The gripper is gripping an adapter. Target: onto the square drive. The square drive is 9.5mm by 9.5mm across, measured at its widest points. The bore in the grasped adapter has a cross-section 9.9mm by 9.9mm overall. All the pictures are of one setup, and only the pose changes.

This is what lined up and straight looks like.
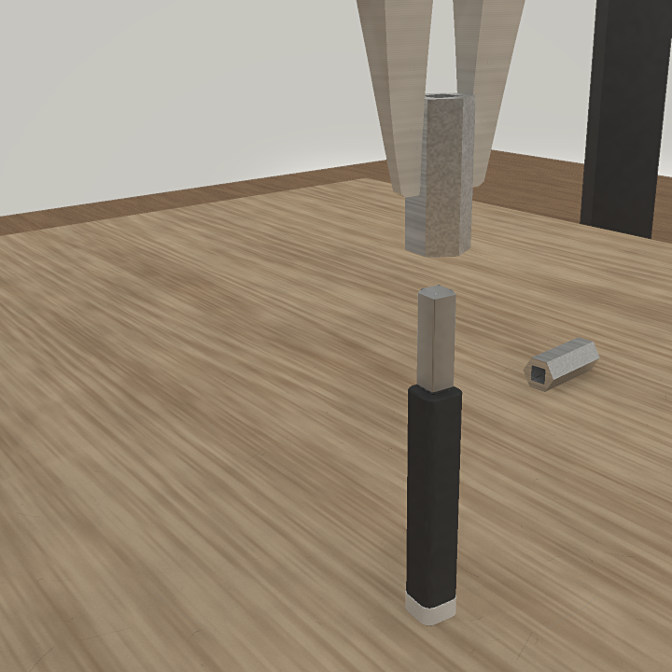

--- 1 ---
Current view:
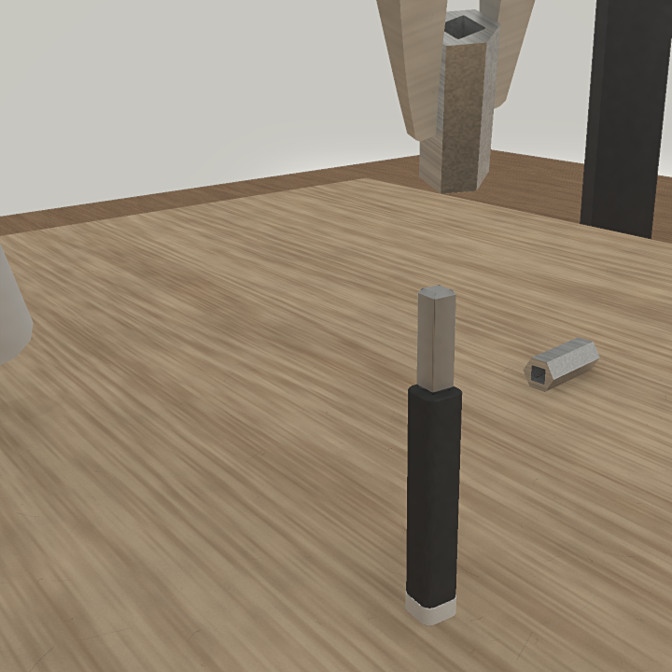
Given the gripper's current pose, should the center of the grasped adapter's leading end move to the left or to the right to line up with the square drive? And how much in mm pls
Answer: 4.6 mm left

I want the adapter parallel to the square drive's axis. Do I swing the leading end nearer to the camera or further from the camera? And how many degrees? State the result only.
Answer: 26° nearer

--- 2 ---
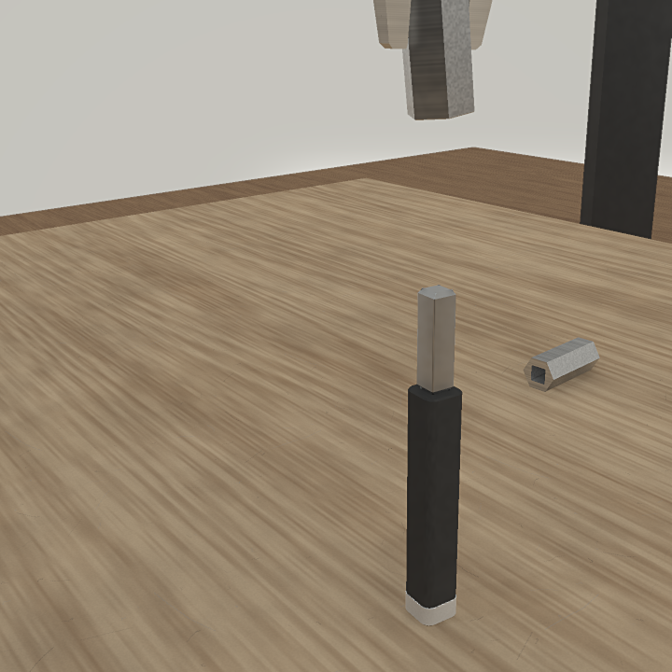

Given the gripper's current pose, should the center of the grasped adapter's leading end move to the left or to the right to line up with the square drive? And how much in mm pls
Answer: 0.0 mm

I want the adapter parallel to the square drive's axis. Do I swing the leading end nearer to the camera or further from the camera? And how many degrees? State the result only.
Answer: 4° nearer

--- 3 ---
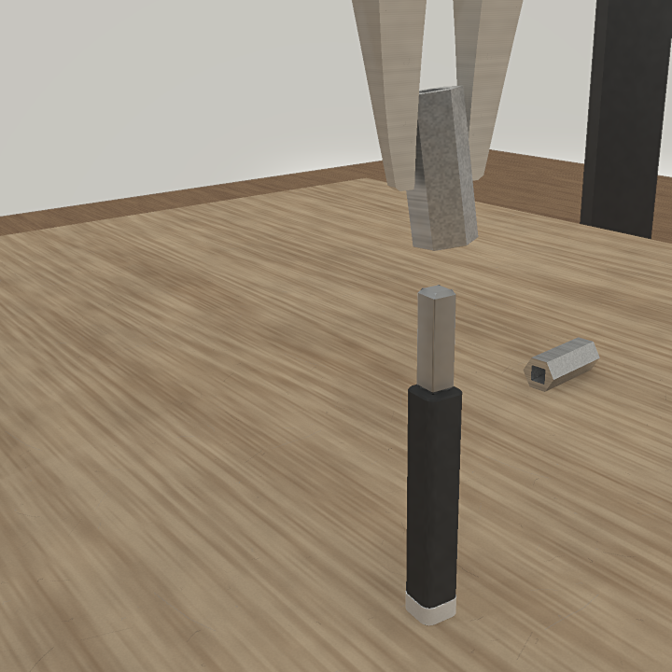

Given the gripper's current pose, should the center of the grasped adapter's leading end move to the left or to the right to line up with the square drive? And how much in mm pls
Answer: 2.5 mm left

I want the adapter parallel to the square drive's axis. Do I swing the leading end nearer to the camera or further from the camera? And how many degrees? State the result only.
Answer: 1° further

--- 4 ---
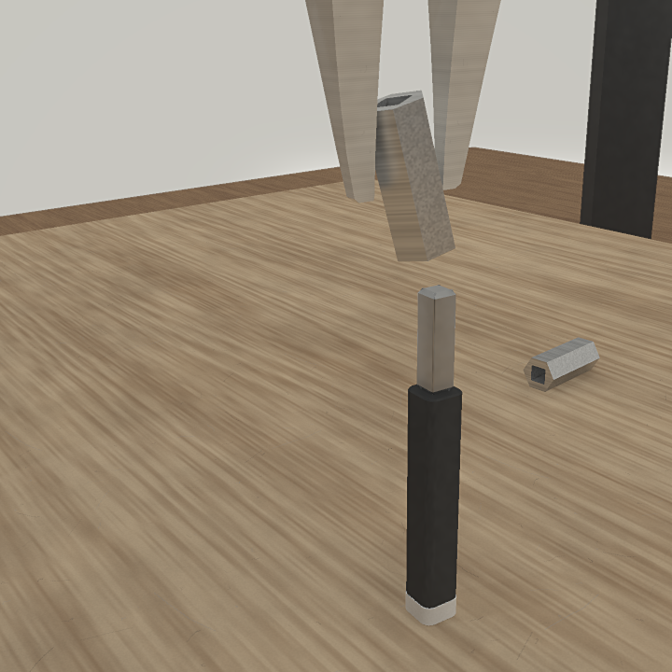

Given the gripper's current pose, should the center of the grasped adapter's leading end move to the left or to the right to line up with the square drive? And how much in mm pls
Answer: 3.9 mm right

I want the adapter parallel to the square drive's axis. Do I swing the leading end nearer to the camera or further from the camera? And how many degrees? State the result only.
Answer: 7° nearer
